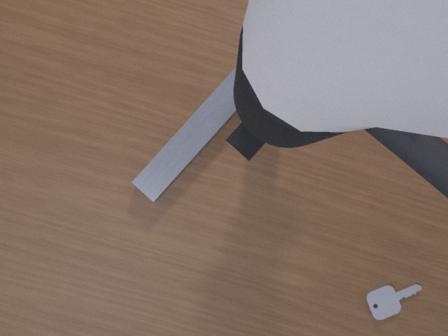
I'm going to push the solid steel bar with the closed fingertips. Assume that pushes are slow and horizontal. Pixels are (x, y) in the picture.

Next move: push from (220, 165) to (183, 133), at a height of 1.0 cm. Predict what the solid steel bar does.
It slides, and turns clockwise by about 20° (seen from above).
